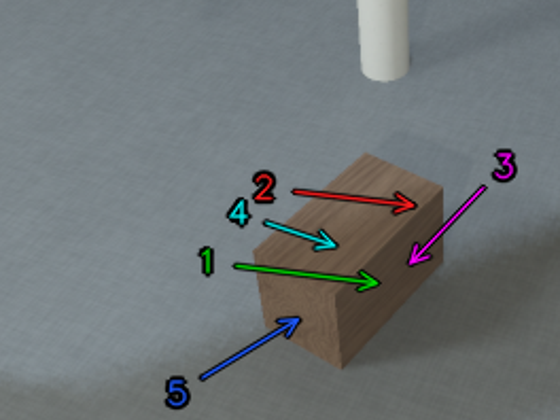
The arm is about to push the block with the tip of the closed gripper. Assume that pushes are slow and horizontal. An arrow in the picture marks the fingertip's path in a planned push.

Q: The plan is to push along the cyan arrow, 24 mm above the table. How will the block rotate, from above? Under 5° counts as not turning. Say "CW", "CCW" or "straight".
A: straight
